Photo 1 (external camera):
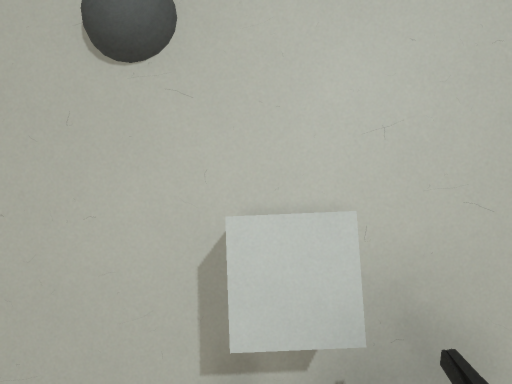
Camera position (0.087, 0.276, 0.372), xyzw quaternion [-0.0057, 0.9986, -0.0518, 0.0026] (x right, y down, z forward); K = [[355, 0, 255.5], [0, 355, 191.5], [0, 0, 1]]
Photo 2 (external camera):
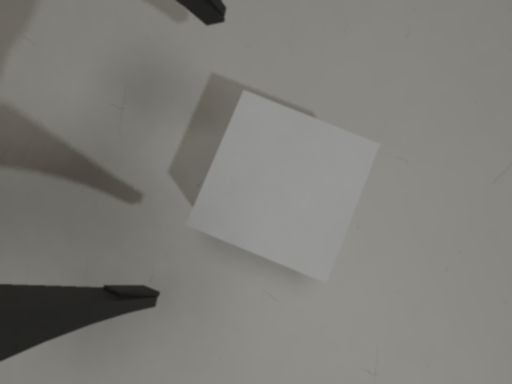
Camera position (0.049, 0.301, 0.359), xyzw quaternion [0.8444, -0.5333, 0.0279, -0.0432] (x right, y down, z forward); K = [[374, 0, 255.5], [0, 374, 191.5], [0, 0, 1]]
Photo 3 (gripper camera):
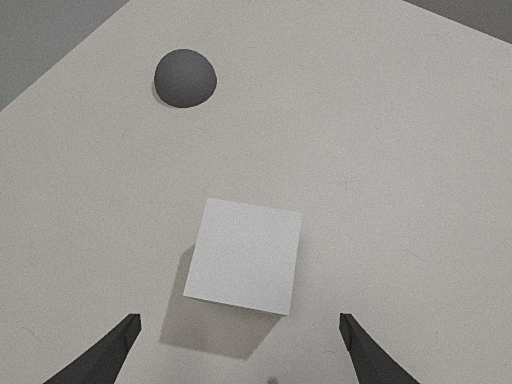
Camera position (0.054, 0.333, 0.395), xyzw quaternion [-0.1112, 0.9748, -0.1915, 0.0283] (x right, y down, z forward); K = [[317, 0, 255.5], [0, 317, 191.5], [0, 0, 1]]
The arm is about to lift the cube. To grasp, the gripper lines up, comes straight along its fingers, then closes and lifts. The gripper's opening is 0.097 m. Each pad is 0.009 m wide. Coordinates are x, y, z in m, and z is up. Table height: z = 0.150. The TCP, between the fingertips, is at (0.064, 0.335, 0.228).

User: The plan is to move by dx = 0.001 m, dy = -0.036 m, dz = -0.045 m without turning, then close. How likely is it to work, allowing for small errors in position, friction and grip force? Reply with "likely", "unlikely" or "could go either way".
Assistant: likely

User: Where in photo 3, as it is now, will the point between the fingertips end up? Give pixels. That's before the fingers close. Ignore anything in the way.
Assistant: (256, 263)

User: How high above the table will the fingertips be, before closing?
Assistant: 0.033 m

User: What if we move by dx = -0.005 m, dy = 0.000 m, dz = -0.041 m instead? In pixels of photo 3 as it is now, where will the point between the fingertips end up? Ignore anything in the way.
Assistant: (251, 322)

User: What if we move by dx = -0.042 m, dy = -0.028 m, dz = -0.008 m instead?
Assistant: (328, 285)

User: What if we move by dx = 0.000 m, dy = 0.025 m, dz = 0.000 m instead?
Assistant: (226, 378)

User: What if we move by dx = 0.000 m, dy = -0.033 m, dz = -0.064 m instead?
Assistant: (256, 272)

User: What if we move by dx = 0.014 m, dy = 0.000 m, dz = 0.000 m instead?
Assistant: (212, 314)

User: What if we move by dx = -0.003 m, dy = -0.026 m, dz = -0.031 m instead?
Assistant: (258, 276)

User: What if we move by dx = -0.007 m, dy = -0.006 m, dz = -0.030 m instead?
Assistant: (257, 313)

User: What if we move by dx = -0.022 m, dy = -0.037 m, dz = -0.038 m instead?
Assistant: (291, 268)
